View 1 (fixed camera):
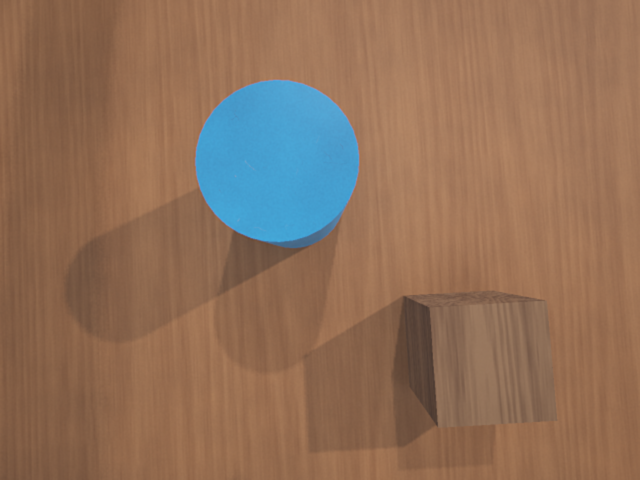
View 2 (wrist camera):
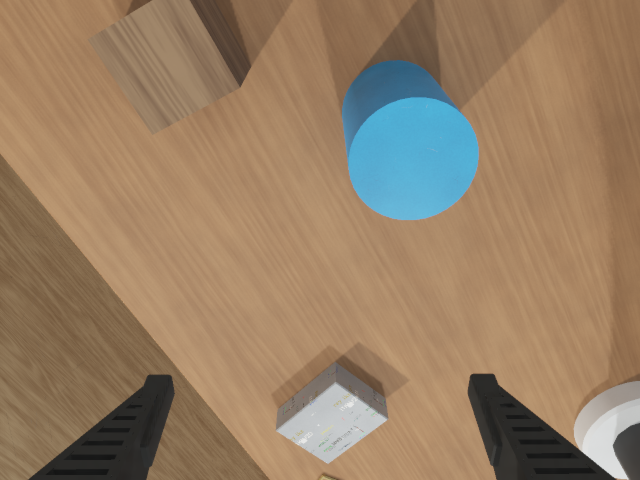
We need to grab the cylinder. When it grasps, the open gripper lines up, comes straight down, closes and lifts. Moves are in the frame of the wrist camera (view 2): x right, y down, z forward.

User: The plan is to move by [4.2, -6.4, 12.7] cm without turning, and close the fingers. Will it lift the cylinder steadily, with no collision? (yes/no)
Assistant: no

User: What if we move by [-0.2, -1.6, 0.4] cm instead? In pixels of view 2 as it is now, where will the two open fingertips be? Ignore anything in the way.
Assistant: [169, 326] and [457, 325]

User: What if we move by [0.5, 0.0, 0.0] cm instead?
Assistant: [191, 384] and [485, 383]

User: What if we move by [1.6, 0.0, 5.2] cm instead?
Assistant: [252, 348] and [475, 348]

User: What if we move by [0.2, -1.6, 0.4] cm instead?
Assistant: [183, 325] and [470, 324]

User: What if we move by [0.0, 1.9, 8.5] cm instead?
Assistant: [224, 376] and [416, 376]
